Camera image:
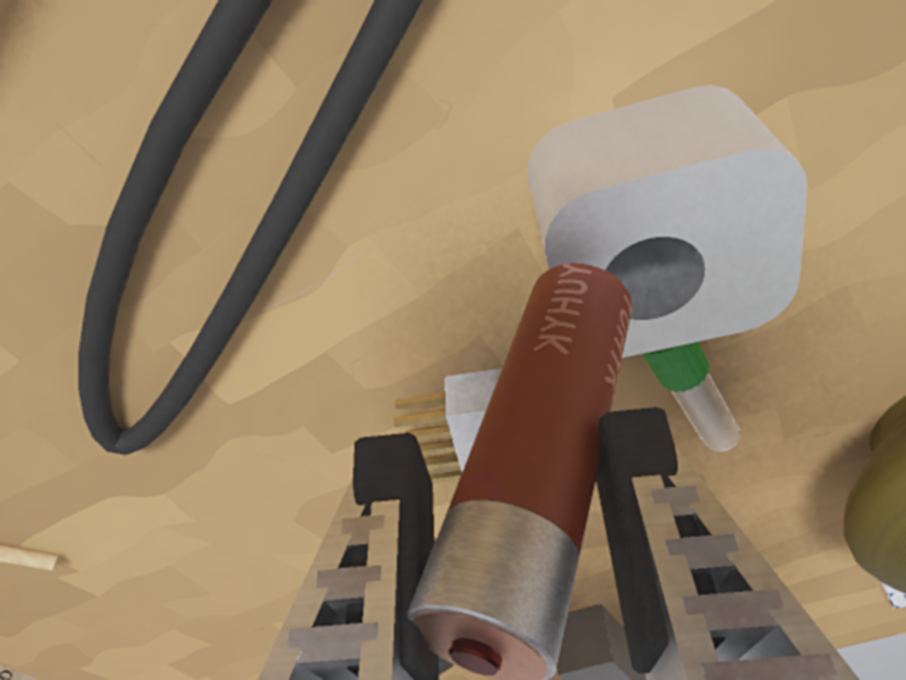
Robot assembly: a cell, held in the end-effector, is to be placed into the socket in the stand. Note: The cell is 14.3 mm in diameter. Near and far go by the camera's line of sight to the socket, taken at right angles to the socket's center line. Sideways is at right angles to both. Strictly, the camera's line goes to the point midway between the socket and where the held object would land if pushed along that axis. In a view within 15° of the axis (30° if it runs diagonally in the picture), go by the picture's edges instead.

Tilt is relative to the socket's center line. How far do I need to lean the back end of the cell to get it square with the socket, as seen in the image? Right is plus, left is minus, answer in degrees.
20°

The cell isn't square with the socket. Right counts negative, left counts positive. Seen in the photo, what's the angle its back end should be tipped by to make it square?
-20°

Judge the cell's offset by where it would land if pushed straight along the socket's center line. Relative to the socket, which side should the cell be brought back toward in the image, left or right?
Right

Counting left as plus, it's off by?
10 mm
